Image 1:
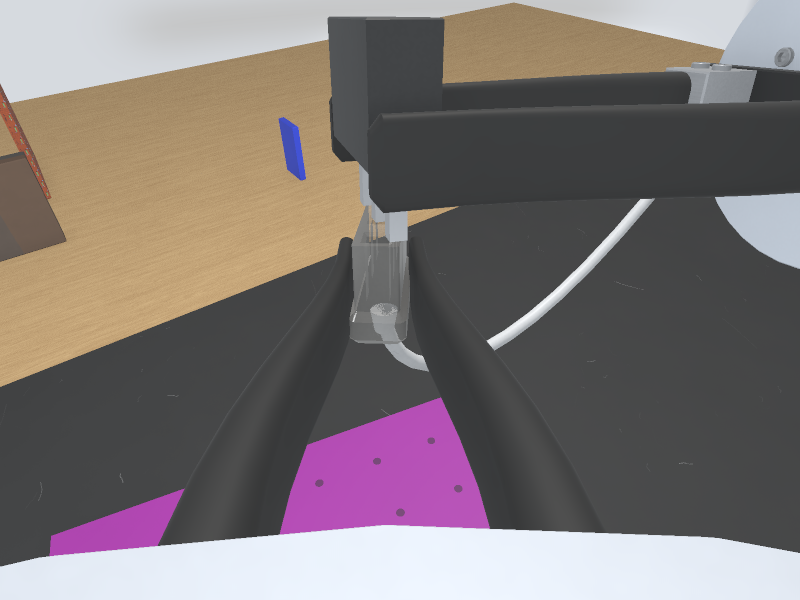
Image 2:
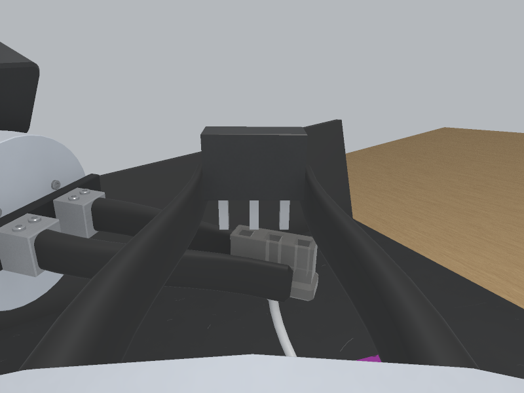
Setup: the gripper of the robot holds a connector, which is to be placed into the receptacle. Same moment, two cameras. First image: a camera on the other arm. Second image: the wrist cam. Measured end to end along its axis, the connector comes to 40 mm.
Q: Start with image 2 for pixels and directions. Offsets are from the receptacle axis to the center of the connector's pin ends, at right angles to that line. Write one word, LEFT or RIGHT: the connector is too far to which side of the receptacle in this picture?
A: LEFT

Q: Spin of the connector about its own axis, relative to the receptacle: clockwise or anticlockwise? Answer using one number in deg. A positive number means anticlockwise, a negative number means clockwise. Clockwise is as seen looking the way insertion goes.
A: +19

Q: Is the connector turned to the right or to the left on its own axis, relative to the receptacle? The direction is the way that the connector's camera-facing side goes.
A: right

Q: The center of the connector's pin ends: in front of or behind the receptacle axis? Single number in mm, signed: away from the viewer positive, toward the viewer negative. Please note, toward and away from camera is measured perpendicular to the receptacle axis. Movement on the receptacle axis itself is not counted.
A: +2

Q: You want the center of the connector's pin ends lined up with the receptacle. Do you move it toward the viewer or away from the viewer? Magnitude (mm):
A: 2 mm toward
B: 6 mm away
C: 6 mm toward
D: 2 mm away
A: A
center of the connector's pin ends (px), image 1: (381,219)
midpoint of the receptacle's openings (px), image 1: (382,219)
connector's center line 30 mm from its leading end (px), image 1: (378,72)
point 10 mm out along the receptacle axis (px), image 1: (381,177)
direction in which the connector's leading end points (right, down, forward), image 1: [0.00, 0.89, 0.46]
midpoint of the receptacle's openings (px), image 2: (273,236)
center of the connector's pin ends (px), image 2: (254,227)
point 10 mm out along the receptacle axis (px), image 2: (274,214)
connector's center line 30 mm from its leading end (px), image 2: (254,155)
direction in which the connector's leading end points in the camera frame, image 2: [-0.01, 0.93, 0.38]
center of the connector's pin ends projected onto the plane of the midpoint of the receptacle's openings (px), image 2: (254,233)
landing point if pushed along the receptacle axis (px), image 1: (381,231)
